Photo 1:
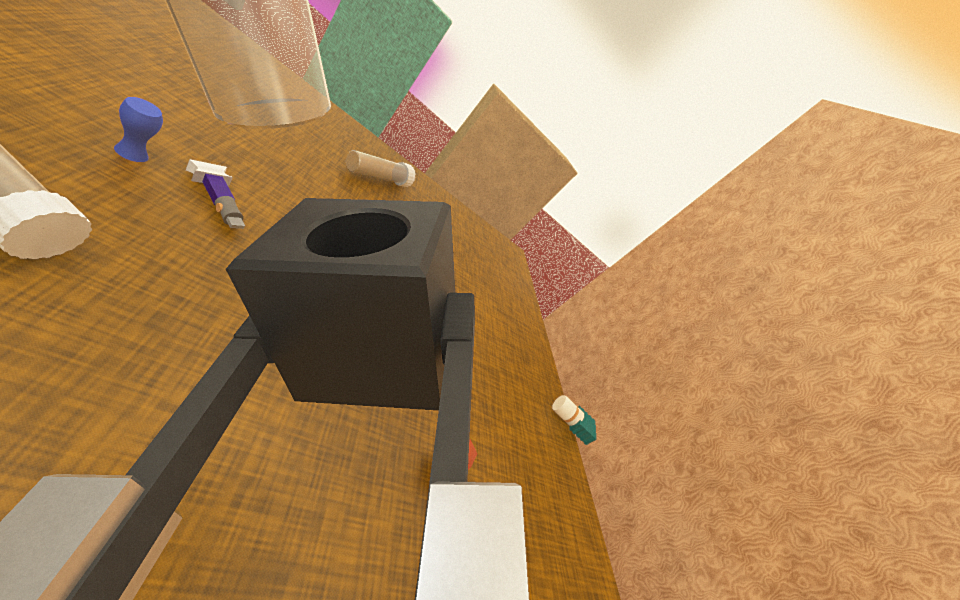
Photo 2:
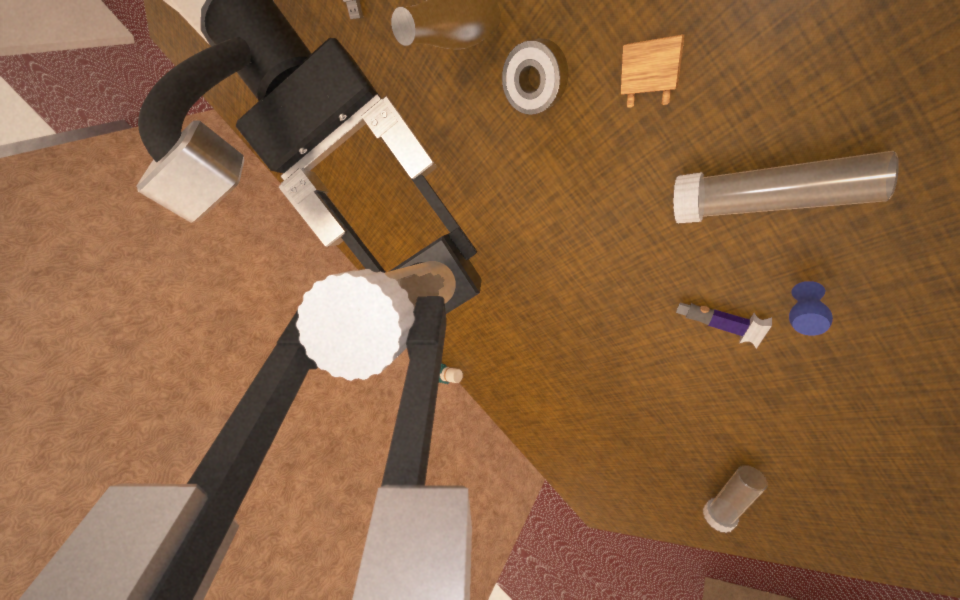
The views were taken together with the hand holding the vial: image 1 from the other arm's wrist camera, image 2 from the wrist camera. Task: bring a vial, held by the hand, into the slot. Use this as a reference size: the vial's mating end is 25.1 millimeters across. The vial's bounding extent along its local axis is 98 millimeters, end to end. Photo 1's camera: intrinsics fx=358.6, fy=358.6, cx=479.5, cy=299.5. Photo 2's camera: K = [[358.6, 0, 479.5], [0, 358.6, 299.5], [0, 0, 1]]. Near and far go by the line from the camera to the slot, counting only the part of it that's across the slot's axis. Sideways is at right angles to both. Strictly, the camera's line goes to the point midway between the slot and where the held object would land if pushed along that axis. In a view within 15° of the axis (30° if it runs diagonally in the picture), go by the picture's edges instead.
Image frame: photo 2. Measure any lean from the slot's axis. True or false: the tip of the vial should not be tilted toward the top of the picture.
False
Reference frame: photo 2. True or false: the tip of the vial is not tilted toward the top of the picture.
True
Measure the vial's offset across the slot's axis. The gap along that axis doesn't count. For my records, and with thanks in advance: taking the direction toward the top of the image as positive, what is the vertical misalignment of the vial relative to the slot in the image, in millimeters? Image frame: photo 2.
+7.0 mm
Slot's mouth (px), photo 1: [357, 229]
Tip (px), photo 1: [276, 112]
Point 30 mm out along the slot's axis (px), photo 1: [330, 114]
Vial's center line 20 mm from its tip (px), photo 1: [241, 3]
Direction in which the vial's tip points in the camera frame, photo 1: [-0.05, 0.72, 0.69]
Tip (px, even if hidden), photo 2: [433, 283]
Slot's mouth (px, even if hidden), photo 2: [423, 285]
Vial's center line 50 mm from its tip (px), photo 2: [403, 299]
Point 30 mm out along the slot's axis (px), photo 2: [413, 295]
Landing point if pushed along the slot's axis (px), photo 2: [440, 275]
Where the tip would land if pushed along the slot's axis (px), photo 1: [313, 228]
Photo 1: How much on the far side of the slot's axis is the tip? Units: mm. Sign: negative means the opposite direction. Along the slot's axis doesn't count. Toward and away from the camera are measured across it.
6.4
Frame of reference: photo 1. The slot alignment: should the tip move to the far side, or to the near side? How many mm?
Near side, 6.4 mm
